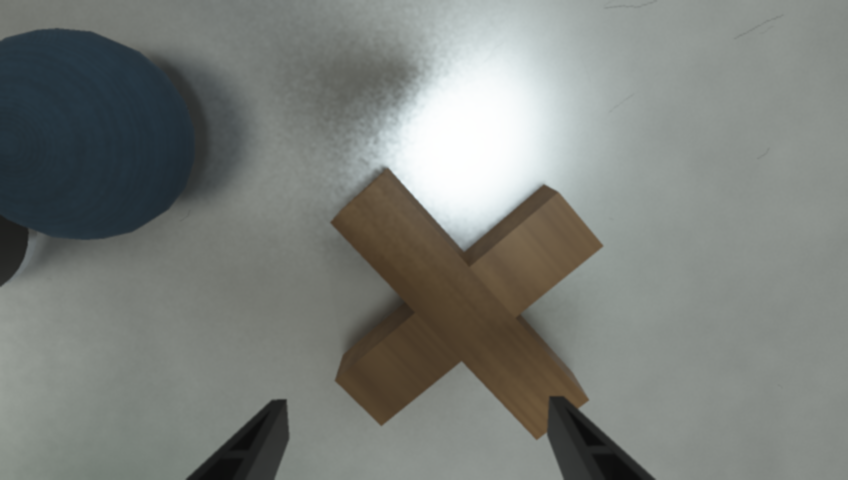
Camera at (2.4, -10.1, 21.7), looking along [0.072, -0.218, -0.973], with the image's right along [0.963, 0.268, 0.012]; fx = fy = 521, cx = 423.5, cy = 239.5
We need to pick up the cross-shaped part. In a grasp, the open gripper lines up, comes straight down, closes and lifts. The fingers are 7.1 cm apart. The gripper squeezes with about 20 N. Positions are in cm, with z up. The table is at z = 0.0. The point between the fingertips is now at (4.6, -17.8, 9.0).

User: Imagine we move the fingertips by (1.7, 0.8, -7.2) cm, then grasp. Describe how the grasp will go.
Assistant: It's held firmly, and lifts cleanly.

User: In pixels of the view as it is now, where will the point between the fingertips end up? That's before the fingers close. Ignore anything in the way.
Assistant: (463, 310)

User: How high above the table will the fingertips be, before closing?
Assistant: 1.7 cm
